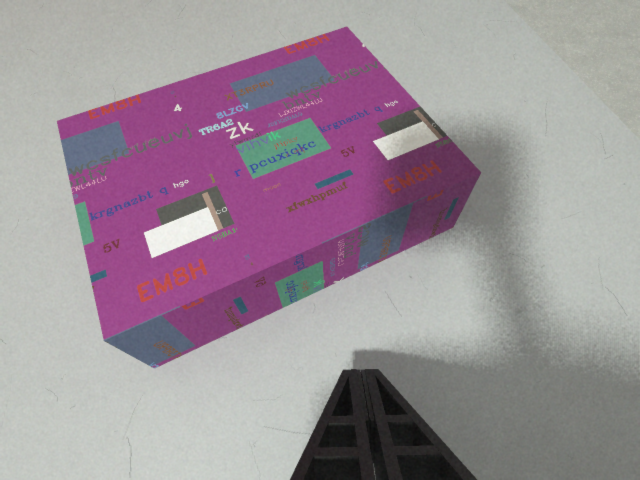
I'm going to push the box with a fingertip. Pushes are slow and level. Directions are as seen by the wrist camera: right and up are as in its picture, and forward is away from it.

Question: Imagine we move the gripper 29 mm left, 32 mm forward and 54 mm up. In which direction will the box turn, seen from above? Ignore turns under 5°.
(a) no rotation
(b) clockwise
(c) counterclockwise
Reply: a
